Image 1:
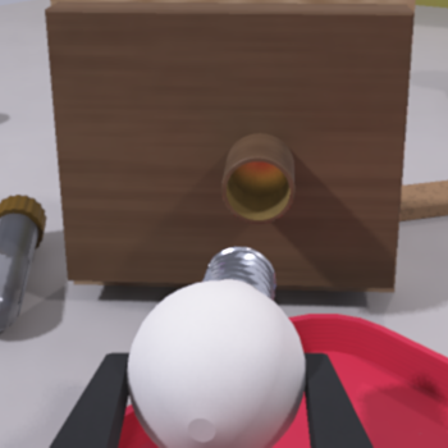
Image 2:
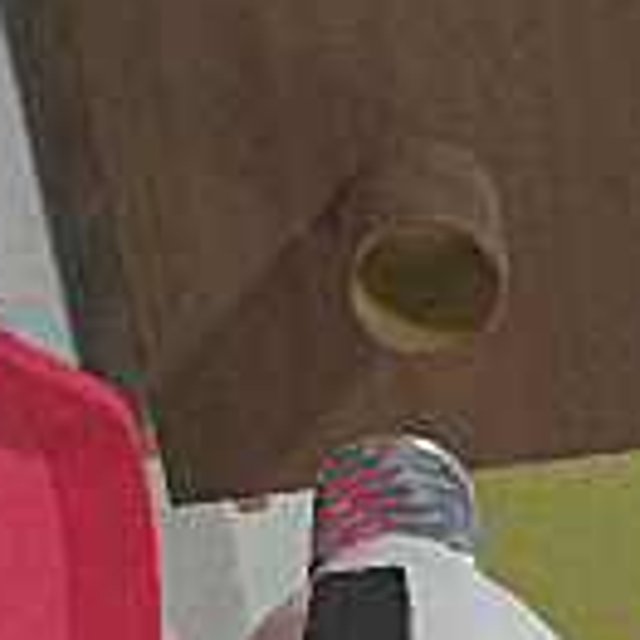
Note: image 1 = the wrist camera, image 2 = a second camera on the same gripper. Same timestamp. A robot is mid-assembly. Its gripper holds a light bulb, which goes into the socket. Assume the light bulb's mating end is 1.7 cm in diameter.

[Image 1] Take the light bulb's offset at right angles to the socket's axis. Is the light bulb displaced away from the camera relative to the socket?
Yes
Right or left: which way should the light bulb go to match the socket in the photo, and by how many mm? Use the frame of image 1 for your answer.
Right, 2.2 mm
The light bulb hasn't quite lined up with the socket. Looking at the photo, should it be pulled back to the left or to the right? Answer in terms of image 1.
It should be pulled back to the right.
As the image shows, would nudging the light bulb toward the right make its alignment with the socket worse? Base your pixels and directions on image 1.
No
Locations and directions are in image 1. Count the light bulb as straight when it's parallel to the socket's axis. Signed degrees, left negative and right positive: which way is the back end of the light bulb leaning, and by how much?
-4°
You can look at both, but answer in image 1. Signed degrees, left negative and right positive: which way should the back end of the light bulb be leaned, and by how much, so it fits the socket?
+4°
